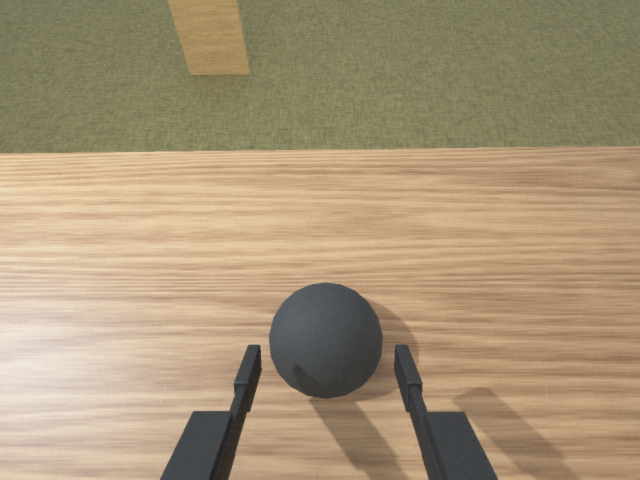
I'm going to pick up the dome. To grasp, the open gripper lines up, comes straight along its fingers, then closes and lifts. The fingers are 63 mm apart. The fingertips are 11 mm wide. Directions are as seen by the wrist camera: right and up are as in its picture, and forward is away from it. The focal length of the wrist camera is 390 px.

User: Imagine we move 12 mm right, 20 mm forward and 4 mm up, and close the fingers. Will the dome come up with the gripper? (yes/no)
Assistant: no

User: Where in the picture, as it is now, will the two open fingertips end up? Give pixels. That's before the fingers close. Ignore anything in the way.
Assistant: (289, 338) and (409, 338)

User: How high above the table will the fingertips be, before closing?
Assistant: 15 mm

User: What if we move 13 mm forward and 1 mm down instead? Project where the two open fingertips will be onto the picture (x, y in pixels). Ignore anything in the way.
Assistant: (265, 350) and (389, 350)

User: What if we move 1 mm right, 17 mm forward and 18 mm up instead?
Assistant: (267, 312) and (389, 312)

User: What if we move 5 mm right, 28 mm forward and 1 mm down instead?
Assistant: (278, 344) and (394, 344)

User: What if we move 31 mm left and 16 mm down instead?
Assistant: (196, 391) and (329, 391)
